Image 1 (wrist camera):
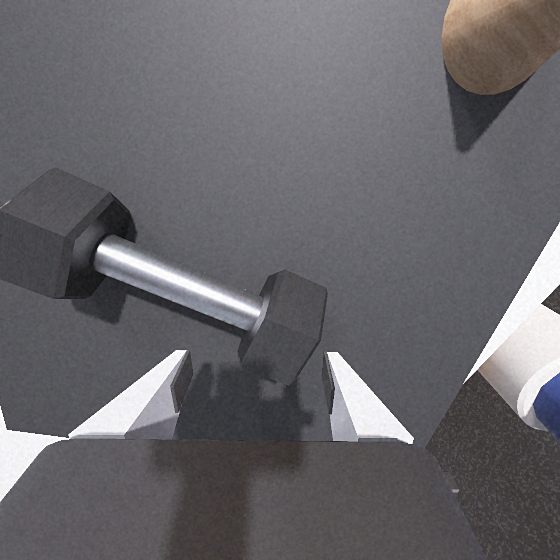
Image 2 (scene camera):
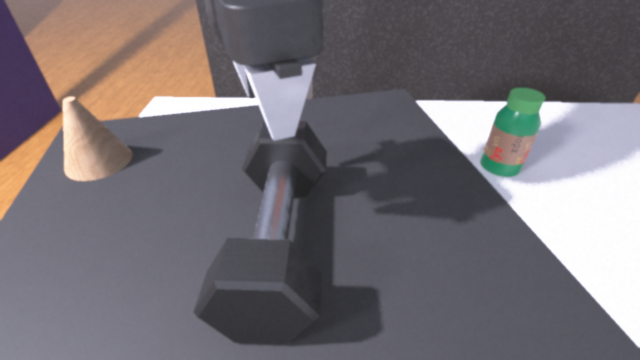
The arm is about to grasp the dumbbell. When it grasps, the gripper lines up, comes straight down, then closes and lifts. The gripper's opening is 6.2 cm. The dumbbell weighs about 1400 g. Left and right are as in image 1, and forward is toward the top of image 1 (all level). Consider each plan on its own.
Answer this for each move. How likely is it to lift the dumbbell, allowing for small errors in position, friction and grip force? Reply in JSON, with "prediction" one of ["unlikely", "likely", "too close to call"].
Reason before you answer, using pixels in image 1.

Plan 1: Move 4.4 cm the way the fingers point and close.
Open fingertips: (212, 314) and (313, 315)
Their height above the table: 4.2 cm
Way in: a finger hits the dumbbell at (317, 339).
Answer: {"prediction": "unlikely"}

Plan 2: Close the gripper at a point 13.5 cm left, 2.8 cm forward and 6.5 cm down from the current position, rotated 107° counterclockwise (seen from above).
Open fingertips: (23, 212) and (79, 300)
Their height above the table: 2.0 cm
Way in: clear.
The fingers overlap it by 4.3 cm from their tips.
They meet a corner or a slope.
That's too steep for friction to hold.
Answer: {"prediction": "unlikely"}
